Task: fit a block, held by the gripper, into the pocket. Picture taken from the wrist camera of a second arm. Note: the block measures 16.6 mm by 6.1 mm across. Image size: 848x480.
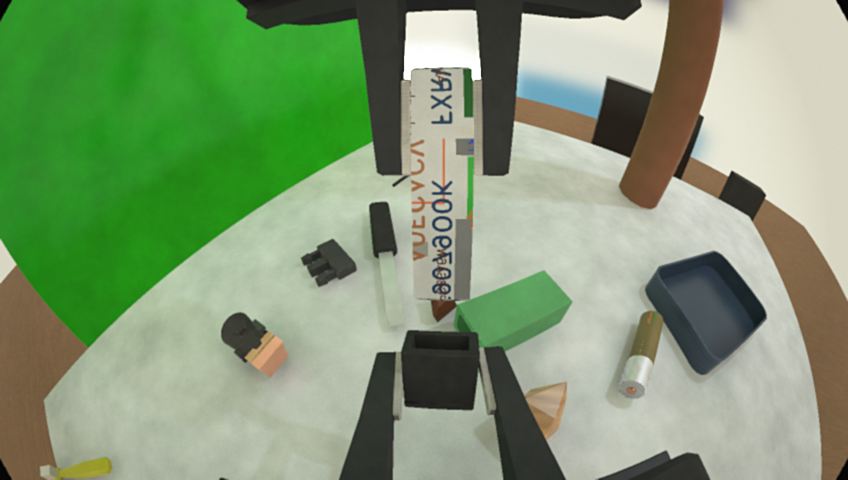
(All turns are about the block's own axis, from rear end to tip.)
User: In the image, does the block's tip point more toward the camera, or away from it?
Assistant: Away
